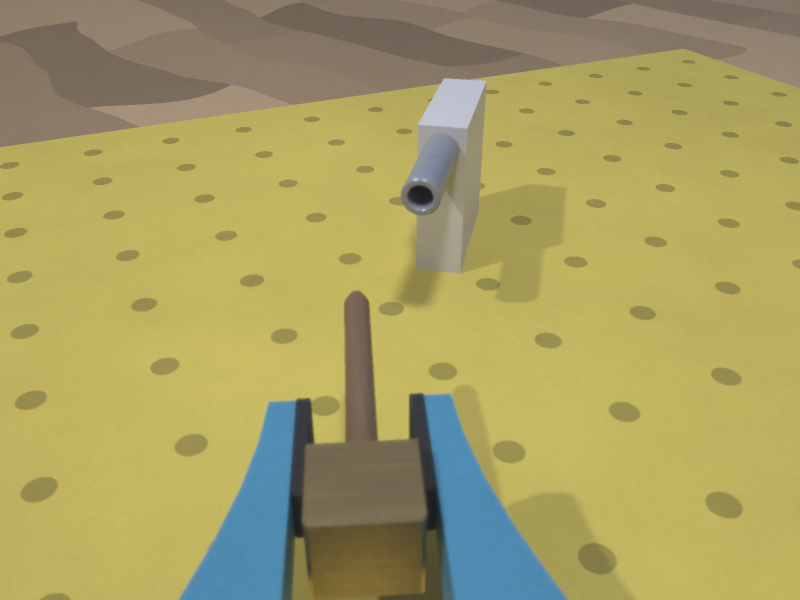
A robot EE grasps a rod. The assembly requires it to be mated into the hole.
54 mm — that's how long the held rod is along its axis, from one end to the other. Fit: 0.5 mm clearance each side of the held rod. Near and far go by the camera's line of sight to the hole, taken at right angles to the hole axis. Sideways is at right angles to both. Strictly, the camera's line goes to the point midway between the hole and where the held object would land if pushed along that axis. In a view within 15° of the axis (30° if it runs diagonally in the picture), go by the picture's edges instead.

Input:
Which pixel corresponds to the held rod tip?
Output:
x=356, y=296
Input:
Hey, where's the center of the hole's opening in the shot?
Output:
x=420, y=197
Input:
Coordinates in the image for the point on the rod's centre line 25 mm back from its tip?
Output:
x=360, y=390
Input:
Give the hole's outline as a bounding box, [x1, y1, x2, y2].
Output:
[407, 185, 433, 209]
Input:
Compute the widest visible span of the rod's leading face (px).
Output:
14 px
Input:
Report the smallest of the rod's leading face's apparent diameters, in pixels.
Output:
12 px
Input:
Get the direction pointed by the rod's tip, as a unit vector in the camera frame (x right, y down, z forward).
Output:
[-0.07, -0.54, 0.84]
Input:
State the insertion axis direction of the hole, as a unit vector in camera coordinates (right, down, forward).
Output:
[0.21, -0.53, 0.82]
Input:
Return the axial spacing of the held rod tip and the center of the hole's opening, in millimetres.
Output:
31.6 mm
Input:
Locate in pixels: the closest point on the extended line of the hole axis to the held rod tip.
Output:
x=383, y=277
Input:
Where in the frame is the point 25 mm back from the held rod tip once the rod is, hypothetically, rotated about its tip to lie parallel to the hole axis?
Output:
x=311, y=387
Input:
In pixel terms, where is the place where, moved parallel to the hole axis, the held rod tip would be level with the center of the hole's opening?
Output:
x=396, y=214
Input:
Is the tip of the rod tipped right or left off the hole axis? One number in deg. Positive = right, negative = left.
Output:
-15
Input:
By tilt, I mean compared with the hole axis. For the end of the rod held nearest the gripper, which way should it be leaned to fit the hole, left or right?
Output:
left
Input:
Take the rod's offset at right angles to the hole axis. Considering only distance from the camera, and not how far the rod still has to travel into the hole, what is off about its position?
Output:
It is too far from the camera
